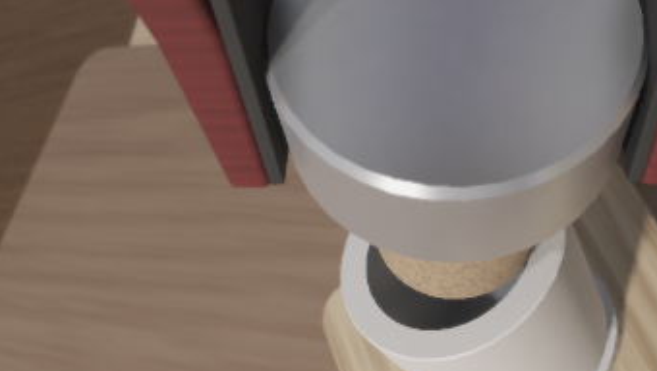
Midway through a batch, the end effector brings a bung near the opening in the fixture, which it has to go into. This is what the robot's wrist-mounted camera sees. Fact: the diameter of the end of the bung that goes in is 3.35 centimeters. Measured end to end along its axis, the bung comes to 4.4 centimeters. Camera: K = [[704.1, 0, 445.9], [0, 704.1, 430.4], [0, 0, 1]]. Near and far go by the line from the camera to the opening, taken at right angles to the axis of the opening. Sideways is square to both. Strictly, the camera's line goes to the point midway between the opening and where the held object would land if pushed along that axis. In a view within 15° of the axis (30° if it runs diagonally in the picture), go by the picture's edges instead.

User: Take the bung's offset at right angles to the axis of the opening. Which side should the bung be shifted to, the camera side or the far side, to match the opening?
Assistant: The far side, 2.8 mm.
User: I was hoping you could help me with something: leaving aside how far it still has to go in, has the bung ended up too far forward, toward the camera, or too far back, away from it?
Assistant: forward
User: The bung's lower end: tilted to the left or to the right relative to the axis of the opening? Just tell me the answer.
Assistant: left
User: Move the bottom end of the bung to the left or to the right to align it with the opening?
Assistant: left
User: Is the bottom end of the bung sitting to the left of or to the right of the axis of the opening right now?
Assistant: right
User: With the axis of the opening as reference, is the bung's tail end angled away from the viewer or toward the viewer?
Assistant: toward
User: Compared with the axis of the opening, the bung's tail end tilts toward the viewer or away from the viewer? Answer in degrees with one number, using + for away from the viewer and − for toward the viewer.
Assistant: -12.4
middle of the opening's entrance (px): [446, 247]
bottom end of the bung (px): [455, 225]
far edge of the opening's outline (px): [407, 190]
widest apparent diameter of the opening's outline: 183 px
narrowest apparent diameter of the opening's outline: 144 px
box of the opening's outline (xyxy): [365, 168, 533, 330]
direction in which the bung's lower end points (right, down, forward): [0.01, 0.27, 0.96]
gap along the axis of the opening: 6.9 mm
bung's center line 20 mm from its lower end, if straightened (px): [408, 155]
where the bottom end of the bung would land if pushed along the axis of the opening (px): [468, 245]
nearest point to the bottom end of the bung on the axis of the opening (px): [432, 227]
